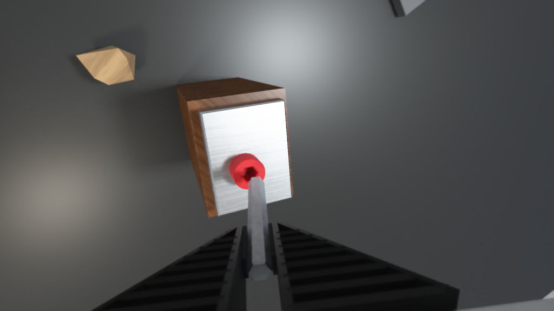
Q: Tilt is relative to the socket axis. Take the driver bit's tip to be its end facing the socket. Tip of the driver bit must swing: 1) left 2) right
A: 1

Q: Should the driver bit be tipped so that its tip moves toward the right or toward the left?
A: Its tip should move toward the left.

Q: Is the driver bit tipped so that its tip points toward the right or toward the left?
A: Its tip points toward the right.

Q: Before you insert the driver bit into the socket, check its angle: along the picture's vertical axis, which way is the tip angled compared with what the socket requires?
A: Up
